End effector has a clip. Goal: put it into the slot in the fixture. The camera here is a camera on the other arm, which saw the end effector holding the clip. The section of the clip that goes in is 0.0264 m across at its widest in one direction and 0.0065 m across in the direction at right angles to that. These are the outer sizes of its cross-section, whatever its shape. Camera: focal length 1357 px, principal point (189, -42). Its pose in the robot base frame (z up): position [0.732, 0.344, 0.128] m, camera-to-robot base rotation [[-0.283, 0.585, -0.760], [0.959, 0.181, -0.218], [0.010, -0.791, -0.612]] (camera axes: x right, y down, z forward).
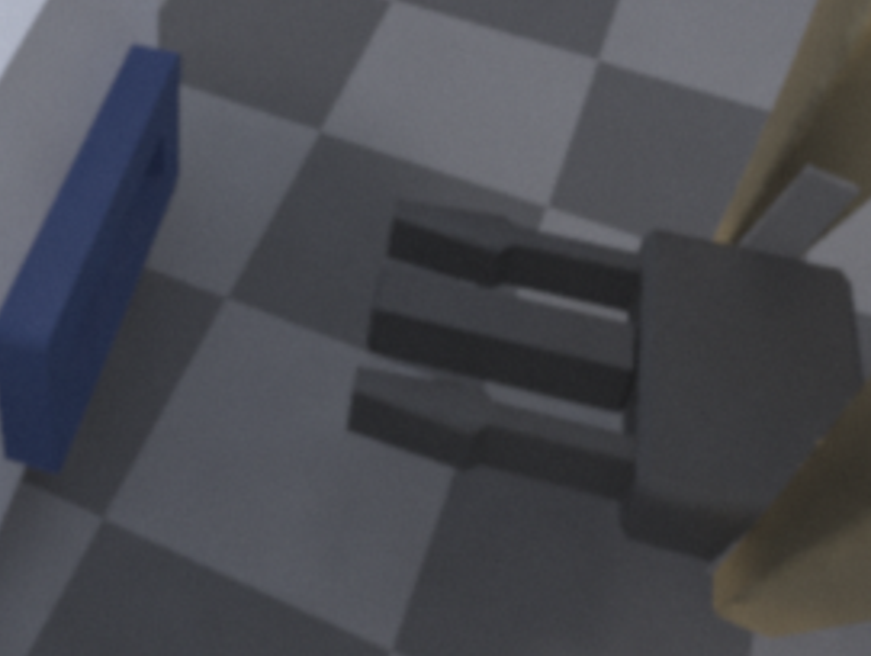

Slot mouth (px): (123, 249)
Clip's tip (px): (372, 308)
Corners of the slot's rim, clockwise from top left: (163, 128), (163, 179), (77, 385), (73, 334)
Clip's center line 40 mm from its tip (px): (817, 414)
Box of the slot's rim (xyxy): [73, 128, 163, 385]
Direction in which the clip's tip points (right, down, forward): [-0.96, -0.18, 0.22]
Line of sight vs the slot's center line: 77°
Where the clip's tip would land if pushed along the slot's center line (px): (114, 246)
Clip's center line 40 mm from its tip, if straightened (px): (817, 414)

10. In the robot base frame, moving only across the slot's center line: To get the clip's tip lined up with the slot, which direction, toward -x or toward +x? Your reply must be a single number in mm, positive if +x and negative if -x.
-2.3

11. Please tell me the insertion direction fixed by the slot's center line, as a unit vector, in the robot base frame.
[0.00, -1.00, 0.00]

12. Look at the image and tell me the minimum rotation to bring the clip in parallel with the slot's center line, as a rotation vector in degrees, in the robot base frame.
[0, 0, 0]

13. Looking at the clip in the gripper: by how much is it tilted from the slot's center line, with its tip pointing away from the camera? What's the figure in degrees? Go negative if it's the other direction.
0

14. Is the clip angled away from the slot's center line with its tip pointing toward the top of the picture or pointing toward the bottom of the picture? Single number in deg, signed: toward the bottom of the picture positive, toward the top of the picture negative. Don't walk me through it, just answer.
0

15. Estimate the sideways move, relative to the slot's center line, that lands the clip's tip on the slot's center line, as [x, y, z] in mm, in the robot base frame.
[-2.3, 0.0, -3.2]

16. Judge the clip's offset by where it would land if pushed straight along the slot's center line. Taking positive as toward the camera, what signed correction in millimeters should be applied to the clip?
-4.0 mm

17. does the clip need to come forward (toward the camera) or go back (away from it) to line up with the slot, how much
back, 4.0 mm

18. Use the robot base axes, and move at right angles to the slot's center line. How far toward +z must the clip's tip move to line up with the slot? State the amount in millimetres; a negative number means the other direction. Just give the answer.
-3.2
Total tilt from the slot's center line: 0°
